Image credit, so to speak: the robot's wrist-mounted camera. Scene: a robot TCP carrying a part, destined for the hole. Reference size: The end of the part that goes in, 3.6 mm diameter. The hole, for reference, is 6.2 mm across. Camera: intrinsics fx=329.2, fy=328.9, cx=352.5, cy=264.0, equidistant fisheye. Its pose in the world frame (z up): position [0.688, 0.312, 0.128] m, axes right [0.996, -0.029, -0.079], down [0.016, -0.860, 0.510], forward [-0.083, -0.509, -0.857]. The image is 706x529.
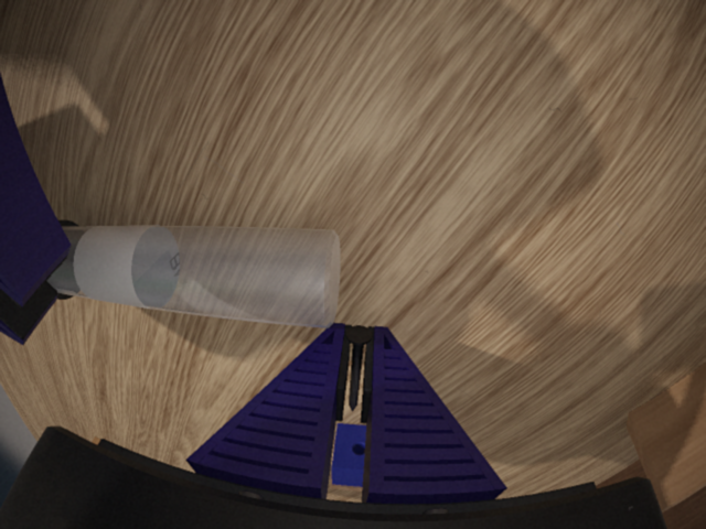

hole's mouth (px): (359, 448)
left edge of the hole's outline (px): (353, 447)
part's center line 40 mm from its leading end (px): (358, 340)
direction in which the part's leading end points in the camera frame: [-0.05, 0.86, 0.52]
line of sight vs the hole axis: 27°
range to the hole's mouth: 15.9 cm
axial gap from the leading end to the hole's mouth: 30 mm
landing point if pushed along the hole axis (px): (349, 445)
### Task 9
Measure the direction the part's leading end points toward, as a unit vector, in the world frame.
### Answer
[-0.08, -1.00, 0.00]
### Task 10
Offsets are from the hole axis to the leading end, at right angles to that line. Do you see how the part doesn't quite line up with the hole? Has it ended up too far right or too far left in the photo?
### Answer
It's ended up too far left.
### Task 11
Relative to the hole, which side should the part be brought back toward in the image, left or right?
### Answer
Right
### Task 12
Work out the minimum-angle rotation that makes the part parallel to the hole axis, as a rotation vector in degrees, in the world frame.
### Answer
[0, 0, 0]
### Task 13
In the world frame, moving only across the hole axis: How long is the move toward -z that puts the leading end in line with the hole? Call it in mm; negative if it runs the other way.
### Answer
-1
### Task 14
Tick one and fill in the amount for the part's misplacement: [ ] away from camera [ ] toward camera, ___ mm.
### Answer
Away from camera, 1 mm
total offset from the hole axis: 5 mm
